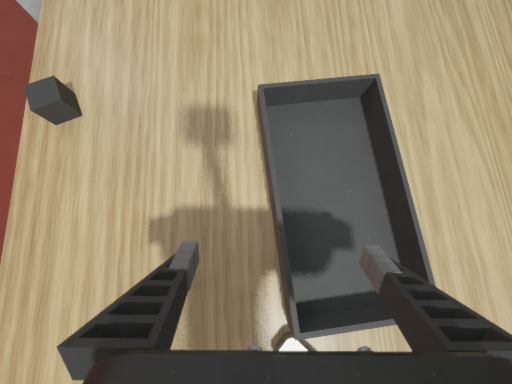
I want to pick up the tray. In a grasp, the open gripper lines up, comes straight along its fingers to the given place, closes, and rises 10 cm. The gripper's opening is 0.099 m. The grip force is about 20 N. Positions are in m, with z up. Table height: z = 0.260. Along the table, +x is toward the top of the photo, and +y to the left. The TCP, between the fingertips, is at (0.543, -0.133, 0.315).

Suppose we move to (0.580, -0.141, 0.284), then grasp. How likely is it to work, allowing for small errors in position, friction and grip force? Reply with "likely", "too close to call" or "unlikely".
likely

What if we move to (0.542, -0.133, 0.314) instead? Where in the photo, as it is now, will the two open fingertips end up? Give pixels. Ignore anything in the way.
(199, 252) and (359, 255)

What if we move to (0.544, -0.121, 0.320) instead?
(177, 249) and (345, 252)

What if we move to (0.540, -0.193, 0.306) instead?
(295, 255) and (444, 257)

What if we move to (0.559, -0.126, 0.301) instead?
(194, 225) and (339, 228)

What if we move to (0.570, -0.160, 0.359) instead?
(243, 192) and (461, 198)

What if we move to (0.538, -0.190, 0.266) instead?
(282, 253) and (400, 255)

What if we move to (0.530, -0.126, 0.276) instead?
(200, 266) and (329, 268)
